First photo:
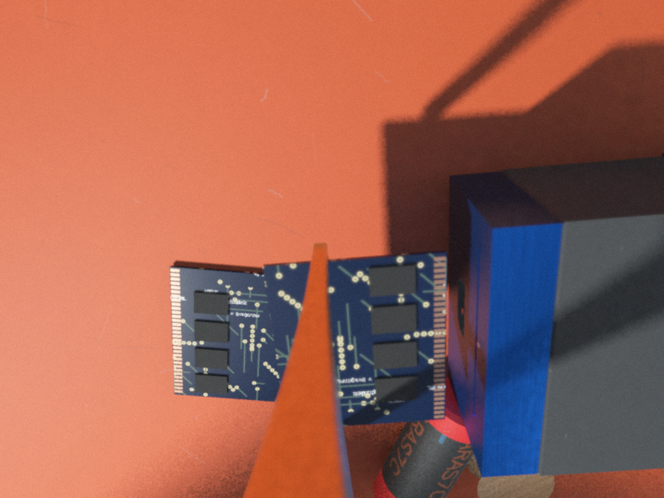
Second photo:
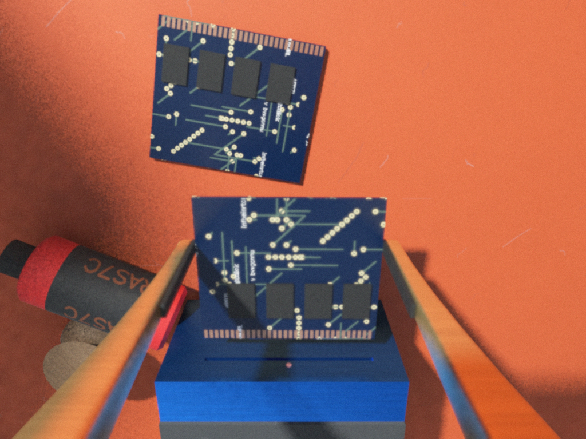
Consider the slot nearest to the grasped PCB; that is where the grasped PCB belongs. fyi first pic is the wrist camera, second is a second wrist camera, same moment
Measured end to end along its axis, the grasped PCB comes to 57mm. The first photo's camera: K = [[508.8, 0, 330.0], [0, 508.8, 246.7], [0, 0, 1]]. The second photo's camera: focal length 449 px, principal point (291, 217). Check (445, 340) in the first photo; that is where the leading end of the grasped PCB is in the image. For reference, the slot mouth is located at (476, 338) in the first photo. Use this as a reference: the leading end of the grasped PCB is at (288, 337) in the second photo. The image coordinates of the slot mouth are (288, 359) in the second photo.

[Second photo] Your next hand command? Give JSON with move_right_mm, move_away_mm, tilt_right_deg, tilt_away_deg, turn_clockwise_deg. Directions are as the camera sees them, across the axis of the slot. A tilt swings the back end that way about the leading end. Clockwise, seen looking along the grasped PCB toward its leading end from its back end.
{"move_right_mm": 0.0, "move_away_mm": 0.2, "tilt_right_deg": 0, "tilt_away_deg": 1, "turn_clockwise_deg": 0}
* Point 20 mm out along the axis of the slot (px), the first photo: (416, 342)
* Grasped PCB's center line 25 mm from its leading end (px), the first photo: (370, 346)
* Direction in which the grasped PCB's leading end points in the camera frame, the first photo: [1.00, -0.08, -0.02]
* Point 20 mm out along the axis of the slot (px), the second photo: (288, 315)
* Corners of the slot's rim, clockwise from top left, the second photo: (207, 357), (370, 357), (371, 360), (206, 360)
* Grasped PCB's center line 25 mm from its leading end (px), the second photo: (288, 280)
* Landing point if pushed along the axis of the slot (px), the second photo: (288, 359)
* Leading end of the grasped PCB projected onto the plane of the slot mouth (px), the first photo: (476, 338)
